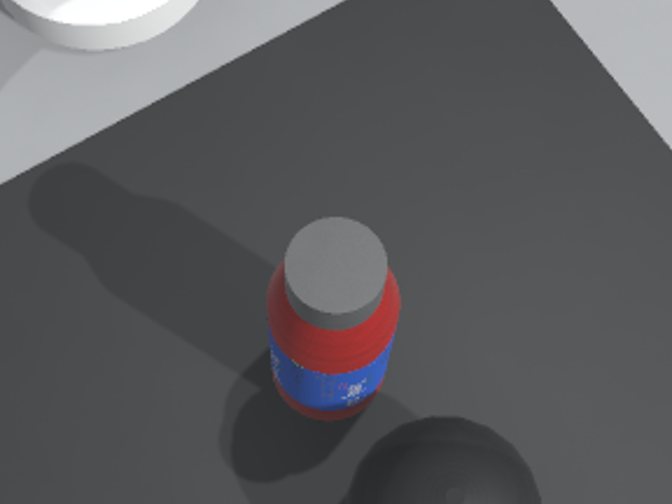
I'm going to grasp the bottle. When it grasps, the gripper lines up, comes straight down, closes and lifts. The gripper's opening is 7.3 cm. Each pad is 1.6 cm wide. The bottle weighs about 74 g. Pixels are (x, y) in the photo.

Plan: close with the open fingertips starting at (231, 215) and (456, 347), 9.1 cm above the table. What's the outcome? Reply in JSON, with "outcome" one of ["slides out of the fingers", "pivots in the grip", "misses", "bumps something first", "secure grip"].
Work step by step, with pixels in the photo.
Way in: clear.
The fingers overlap it by 0.8 cm from their tips.
Width at the pads: 2.7 cm
Once gripped, the pads press on it head-on.
Weight: about 74 g
Center of mass: (331, 326), 0.0 cm horizontally from the middle of where it's gripped
The pads can hold that.
Answer: {"outcome": "secure grip"}
